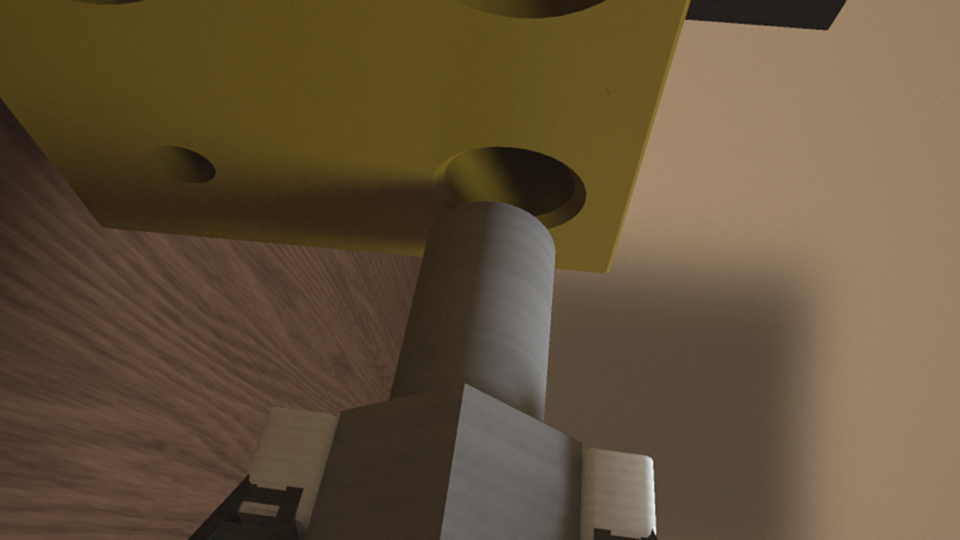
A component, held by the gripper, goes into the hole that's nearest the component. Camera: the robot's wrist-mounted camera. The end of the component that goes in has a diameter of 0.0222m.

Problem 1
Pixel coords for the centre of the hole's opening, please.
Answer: (508, 193)

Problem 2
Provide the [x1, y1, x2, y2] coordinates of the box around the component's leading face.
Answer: [427, 201, 555, 296]

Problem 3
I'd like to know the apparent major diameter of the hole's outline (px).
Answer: 132

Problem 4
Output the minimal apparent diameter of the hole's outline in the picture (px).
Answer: 71

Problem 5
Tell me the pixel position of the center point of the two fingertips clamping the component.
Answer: (456, 469)

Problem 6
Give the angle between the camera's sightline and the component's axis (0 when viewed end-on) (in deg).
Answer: 42.7

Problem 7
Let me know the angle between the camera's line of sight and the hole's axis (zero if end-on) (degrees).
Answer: 57.1

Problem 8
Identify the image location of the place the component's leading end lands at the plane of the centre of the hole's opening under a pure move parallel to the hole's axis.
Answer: (495, 210)

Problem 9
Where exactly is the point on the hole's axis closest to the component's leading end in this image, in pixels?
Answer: (503, 235)

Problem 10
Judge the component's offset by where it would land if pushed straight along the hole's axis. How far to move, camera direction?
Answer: 6.1 mm toward the camera.

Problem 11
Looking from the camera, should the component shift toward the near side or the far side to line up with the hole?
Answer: Near side

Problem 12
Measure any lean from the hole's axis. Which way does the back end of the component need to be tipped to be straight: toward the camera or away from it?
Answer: The back end needs to be tipped away from the camera.

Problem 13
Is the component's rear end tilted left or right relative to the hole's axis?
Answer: left

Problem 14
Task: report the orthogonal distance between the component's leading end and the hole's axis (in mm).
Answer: 6.4
